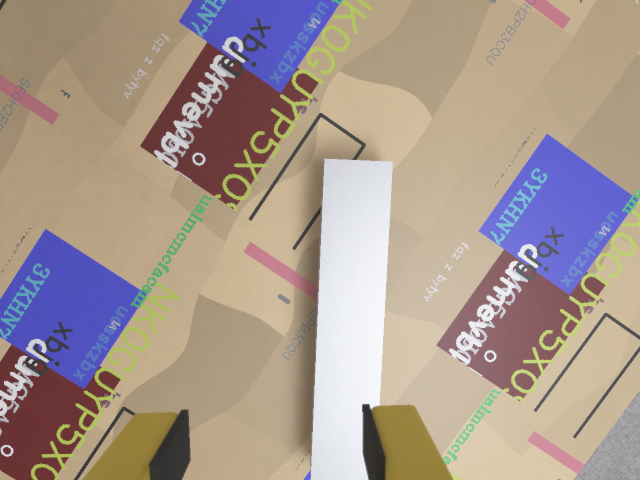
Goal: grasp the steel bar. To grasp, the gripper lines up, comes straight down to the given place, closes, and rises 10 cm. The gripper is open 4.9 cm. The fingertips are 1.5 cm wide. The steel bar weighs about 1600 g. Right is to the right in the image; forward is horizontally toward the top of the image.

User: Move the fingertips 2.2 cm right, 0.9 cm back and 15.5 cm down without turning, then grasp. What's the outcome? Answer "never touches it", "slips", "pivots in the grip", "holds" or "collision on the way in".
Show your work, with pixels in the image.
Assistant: Open fingertips: (288, 322) and (367, 320)
Their height above the table: 0.7 cm
Way in: a finger hits the steel bar at (384, 318).
Answer: collision on the way in
